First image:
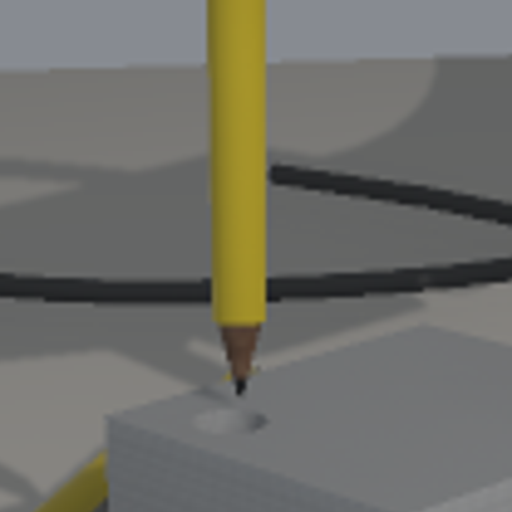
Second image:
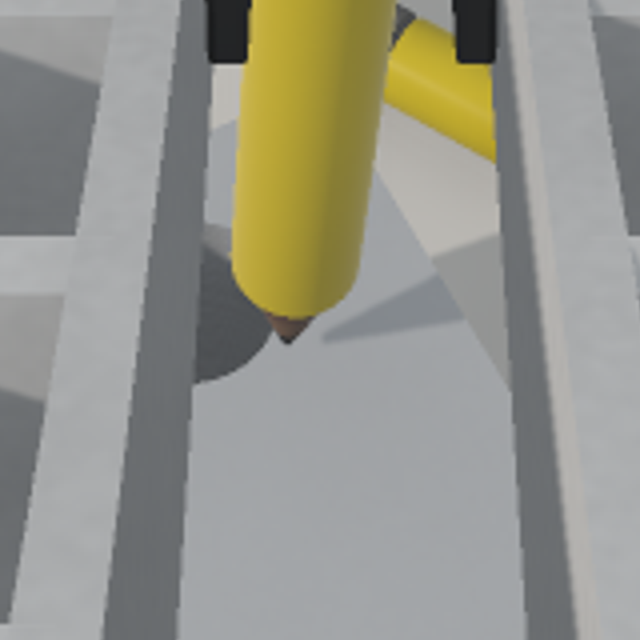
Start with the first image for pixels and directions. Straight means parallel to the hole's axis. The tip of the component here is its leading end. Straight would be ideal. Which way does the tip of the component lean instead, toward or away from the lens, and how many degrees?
Toward the lens, 4°
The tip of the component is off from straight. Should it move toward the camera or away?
away
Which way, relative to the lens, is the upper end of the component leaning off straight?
Away from the lens
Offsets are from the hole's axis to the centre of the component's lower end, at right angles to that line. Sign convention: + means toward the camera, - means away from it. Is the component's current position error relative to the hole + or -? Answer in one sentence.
The error is -.
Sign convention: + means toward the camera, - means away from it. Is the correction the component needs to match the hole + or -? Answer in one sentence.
The correction is +.
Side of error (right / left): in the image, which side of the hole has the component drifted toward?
Right
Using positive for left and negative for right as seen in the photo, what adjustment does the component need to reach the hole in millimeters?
+2 mm
